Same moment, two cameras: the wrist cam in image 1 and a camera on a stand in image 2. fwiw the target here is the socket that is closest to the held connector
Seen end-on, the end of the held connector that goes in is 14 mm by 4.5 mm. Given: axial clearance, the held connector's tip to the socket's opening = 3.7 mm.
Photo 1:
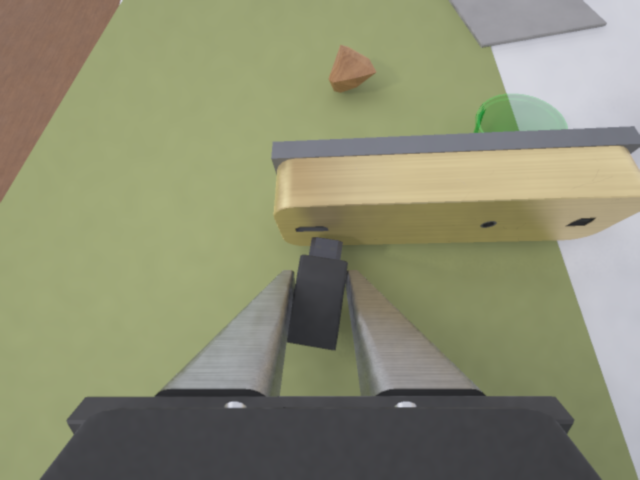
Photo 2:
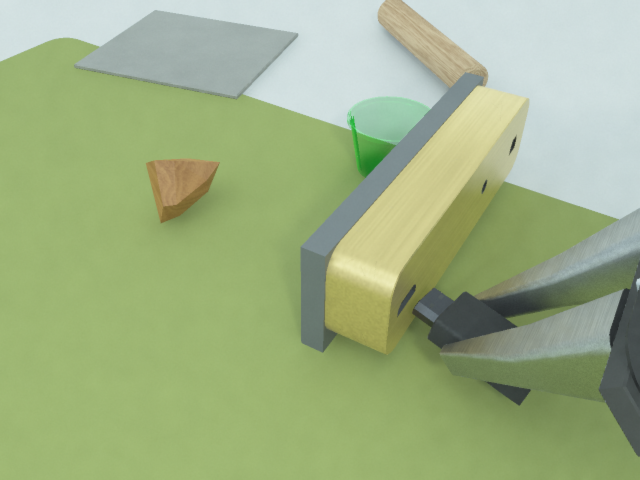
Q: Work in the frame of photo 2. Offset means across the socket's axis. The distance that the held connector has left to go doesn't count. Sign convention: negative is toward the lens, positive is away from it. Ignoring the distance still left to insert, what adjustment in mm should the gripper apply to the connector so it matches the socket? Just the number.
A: -7.3
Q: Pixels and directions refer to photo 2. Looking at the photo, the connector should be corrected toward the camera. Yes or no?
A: Yes
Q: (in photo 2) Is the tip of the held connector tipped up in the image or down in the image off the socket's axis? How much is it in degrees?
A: up, 13.8 degrees
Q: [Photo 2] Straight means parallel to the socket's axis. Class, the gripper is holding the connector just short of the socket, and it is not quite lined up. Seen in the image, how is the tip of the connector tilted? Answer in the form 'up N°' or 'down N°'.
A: up 13.8°
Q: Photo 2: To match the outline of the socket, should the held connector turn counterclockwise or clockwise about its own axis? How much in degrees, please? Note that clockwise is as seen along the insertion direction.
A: counterclockwise, 3.4 degrees
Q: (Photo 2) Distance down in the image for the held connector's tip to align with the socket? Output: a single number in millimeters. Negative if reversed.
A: 2.3
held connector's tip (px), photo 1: [327, 239]
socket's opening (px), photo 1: [311, 228]
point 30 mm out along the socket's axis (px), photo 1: [310, 296]
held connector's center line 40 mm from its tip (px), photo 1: [312, 333]
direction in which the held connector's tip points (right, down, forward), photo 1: [0.16, -0.96, 0.23]
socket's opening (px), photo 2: [407, 298]
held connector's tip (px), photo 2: [424, 298]
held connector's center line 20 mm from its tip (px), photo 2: [473, 333]
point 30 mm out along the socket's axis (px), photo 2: [493, 333]
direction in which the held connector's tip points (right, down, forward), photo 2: [-0.75, -0.55, 0.37]
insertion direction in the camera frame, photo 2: [-0.86, -0.33, 0.38]
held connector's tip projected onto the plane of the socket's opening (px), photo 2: [414, 294]
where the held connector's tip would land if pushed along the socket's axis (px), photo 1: [327, 232]
